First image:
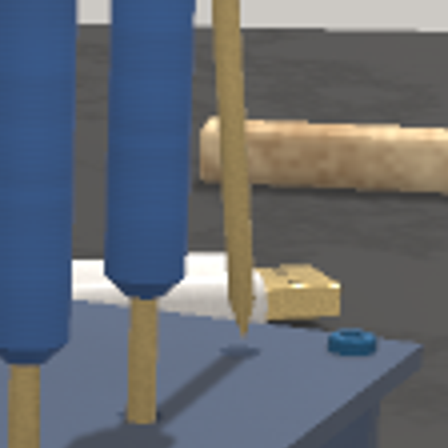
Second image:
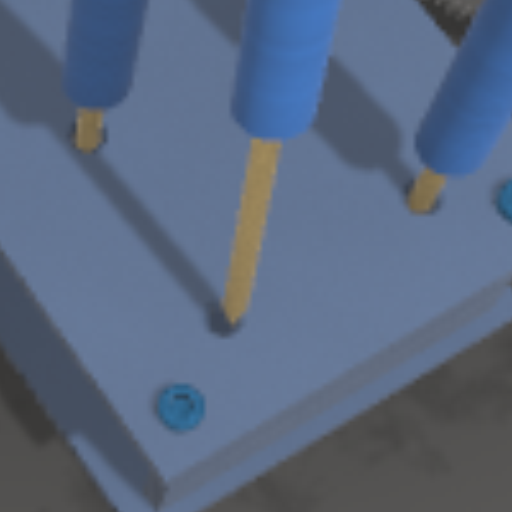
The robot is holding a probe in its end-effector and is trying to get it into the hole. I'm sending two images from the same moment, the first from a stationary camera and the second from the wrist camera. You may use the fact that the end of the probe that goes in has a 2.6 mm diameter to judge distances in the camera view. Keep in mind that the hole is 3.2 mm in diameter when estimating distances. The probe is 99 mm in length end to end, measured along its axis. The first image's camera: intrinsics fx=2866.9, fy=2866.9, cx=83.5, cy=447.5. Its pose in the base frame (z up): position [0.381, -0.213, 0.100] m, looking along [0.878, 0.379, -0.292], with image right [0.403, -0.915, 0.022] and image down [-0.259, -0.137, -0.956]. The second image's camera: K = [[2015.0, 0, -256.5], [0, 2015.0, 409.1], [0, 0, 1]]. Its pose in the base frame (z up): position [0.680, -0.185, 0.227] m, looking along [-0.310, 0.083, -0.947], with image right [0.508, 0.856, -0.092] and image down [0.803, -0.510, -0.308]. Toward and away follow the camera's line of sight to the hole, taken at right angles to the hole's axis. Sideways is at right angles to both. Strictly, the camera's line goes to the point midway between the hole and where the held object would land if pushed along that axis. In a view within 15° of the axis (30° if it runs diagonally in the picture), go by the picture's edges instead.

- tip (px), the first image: [244, 336]
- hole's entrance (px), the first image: [240, 352]
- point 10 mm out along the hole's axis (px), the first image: [244, 250]
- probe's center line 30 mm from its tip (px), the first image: [227, 35]
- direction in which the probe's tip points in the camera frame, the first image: [0.07, 0.92, 0.40]
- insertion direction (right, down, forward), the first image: [-0.02, 0.96, 0.29]
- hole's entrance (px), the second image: [222, 317]
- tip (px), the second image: [232, 322]
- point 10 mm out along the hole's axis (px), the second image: [236, 282]
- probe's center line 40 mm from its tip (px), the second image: [274, 97]
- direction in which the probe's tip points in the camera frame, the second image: [0.12, 0.44, 0.89]
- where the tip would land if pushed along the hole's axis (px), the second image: [230, 326]
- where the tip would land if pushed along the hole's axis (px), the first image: [243, 349]
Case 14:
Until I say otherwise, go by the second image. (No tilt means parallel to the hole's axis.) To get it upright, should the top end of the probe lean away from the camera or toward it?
toward
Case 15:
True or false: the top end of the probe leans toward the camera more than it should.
False
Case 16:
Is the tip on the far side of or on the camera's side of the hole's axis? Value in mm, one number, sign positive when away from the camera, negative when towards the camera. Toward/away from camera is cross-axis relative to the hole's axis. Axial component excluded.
-0.6
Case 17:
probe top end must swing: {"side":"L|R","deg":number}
{"side":"R","deg":5}
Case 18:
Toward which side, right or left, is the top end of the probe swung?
left
